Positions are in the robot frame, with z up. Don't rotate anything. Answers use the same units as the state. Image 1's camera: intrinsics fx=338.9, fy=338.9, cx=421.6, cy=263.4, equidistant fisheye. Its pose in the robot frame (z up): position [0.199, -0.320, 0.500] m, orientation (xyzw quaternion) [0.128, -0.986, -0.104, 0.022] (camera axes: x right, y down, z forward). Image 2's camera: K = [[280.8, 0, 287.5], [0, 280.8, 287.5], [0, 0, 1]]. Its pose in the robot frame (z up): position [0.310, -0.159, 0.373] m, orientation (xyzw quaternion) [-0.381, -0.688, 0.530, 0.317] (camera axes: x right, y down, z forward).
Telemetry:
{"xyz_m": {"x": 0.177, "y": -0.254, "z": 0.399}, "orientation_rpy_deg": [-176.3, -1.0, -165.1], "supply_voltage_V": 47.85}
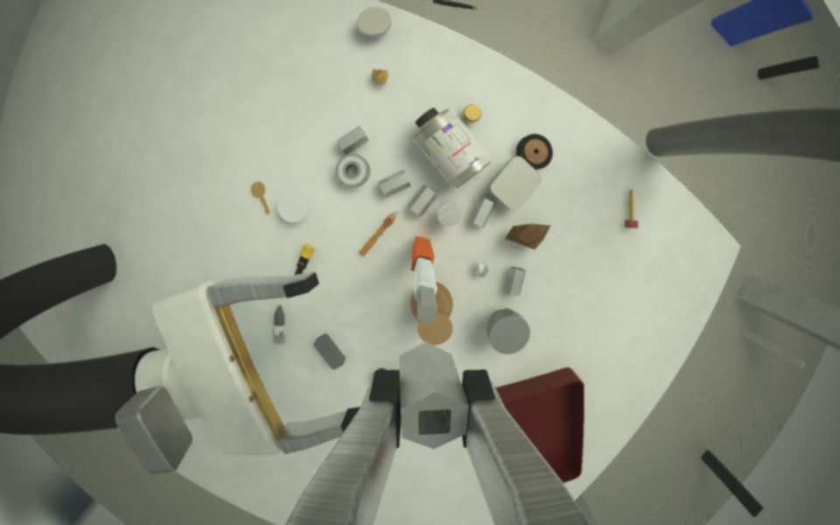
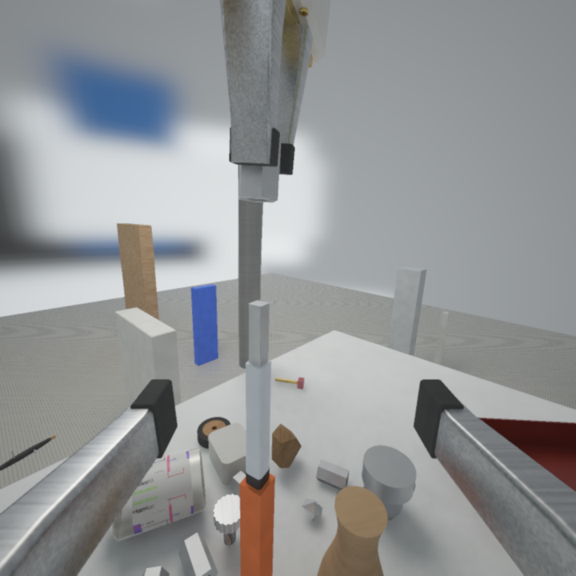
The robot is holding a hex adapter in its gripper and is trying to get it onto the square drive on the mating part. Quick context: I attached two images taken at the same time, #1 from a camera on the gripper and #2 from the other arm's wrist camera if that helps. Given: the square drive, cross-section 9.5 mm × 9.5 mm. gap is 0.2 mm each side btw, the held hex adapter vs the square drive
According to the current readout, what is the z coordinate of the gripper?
0.399 m
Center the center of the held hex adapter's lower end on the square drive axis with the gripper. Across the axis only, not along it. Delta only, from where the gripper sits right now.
{"x": -0.003, "y": -0.001, "z": 0.000}
